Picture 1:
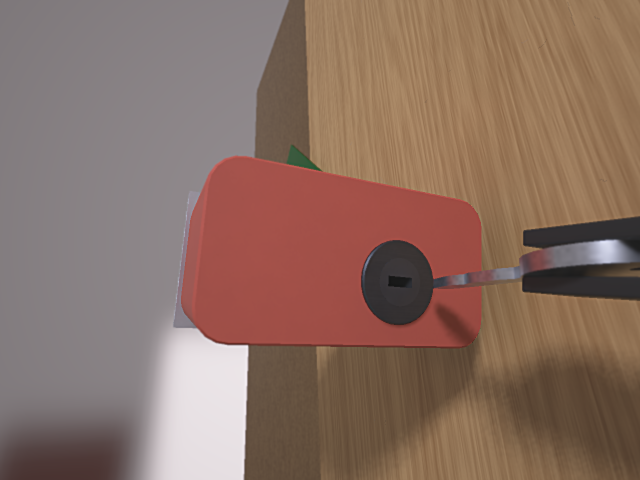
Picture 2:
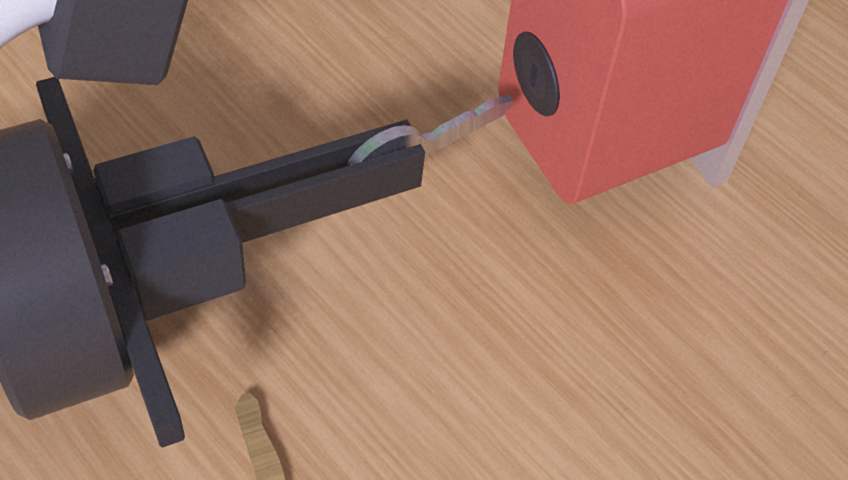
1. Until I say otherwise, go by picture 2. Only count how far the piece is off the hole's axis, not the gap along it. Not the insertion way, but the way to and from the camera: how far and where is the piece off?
6.0 mm too far from the camera
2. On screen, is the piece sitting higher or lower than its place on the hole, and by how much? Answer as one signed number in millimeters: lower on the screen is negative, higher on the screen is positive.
-4.2 mm
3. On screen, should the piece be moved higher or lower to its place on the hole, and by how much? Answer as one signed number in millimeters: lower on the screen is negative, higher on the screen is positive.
+4.2 mm
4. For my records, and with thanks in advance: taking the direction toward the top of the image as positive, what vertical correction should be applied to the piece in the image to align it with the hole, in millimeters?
+4.2 mm
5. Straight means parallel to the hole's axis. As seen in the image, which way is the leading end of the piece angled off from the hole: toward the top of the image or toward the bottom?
top
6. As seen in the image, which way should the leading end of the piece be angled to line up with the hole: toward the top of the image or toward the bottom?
bottom
